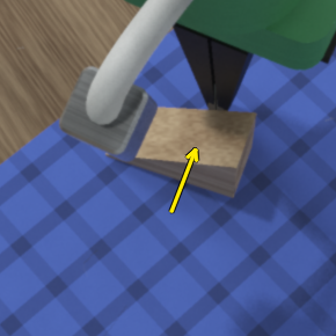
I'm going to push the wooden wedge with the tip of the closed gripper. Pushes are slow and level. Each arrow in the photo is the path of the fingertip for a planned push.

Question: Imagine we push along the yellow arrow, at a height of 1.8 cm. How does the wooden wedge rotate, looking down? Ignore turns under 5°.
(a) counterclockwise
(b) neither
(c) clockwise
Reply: b
